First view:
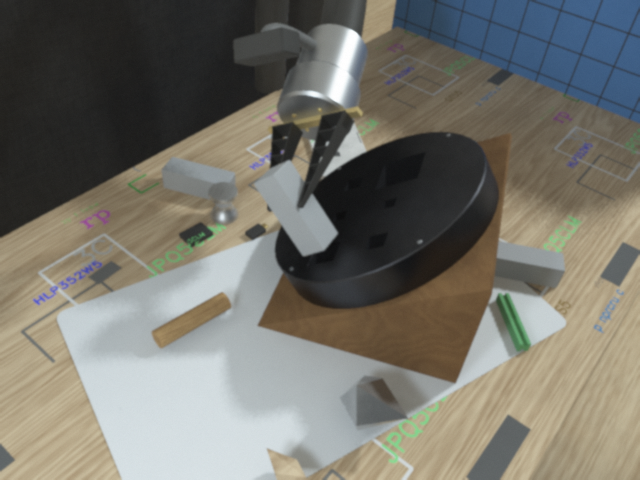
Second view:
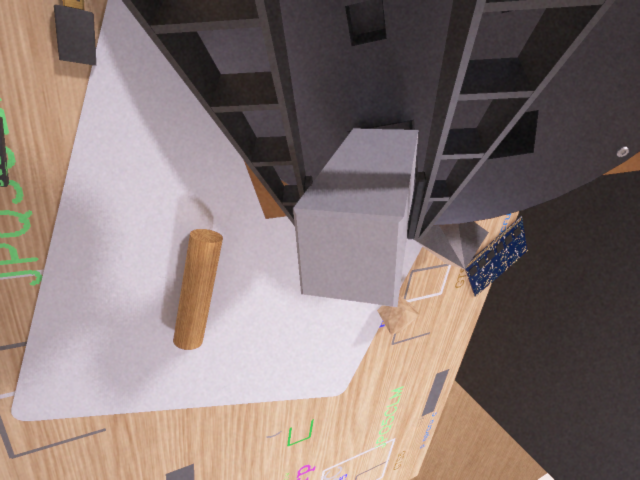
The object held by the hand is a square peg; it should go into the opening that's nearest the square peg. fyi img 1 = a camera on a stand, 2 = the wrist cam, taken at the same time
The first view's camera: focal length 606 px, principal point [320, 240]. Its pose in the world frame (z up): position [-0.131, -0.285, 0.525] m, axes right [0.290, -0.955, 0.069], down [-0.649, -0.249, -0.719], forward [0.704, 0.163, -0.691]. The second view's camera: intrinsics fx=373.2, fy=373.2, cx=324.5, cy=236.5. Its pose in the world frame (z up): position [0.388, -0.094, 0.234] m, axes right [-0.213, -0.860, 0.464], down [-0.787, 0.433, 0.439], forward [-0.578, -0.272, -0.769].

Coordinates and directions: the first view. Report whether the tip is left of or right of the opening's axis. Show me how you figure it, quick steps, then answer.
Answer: Tip at [321, 245], opening at [324, 252]
Gap along the axis ≈ 8.5 mm
Pushed straight in, it lands at [324, 251]
Its miss has a component of 1.2 px right
Scale that way ≈ 0.96 px/mm
Offset = 1.2 / 0.96 = 1.2 mm
So: Right

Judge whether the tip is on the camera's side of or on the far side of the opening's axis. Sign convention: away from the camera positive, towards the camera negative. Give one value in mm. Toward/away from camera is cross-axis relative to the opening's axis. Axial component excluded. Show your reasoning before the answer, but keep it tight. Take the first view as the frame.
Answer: The first view: tip at [321, 245], opening at [324, 252]
The second view: tip at [384, 159], opening at [384, 155]
Let g be the gap along the axis, d the offset away from the first view's camera, and s the offset to the right in the first view
s ≈ 1.2 mm
In the first view it looks 8.1 mm out along the axis: 0.87 g + 0.5 d = 8.1
In the second view it looks 1.9 mm out along the axis: 0.43 g - 0.69 d - 0.58 s = 1.9
Solving: g = 8.4 mm, d = 1.5 mm
So: 1.5

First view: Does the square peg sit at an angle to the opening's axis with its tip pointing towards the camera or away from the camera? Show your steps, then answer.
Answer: If it were straight, the square peg would be seen about 61° from end-on
It's seen about 72° from end-on
Its back end leans 72 - 61 = 11° away from the camera, so its tip points towards the camera
So: Towards

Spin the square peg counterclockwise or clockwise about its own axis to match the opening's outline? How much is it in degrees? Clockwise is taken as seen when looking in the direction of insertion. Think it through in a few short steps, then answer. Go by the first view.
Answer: Across its tip, its midline runs from [314, 253] to [327, 237]
Matched to the opening, that would run from [315, 252] to [325, 238]
So it's rolled about 9° clockwise
So: Counterclockwise, 9°

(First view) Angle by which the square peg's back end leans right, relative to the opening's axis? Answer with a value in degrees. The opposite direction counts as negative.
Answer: -1

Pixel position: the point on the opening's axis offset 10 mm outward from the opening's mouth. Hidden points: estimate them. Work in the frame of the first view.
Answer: [319, 245]

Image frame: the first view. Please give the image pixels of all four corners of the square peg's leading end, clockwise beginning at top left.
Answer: [318, 240], [337, 234], [324, 250], [305, 256]

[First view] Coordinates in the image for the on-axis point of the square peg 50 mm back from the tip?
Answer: [294, 206]

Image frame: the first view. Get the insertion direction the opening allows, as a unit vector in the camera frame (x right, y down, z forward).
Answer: [0.48, 0.74, 0.48]

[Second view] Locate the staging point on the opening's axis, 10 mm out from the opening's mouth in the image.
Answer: [384, 164]

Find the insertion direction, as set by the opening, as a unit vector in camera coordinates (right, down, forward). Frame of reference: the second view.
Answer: [0.10, -0.61, 0.79]

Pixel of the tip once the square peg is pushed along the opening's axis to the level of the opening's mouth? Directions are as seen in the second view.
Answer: [383, 152]

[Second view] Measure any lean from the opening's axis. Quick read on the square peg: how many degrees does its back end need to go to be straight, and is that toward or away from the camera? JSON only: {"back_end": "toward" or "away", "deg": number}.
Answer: {"back_end": "away", "deg": 8}

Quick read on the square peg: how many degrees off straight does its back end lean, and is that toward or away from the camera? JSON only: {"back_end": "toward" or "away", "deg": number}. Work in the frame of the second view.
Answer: {"back_end": "toward", "deg": 8}
